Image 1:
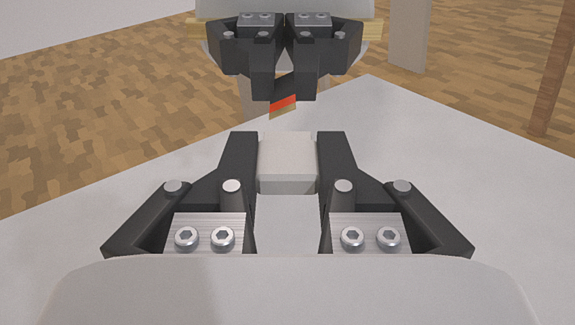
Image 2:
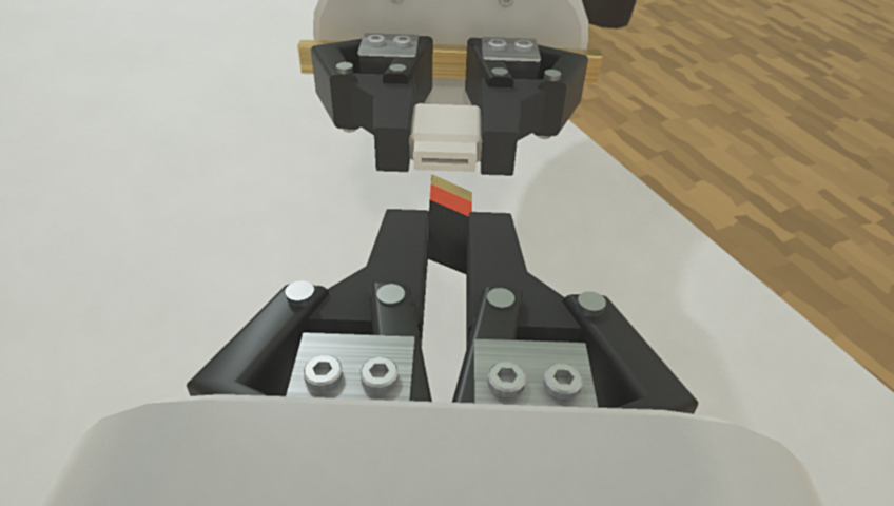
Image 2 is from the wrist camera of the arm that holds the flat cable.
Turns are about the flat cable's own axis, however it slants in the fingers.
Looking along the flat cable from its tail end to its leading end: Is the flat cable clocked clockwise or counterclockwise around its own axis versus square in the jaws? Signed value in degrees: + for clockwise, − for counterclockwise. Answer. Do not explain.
26

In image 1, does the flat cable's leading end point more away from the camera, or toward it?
toward

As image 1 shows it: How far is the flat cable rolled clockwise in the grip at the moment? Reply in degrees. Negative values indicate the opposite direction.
-26
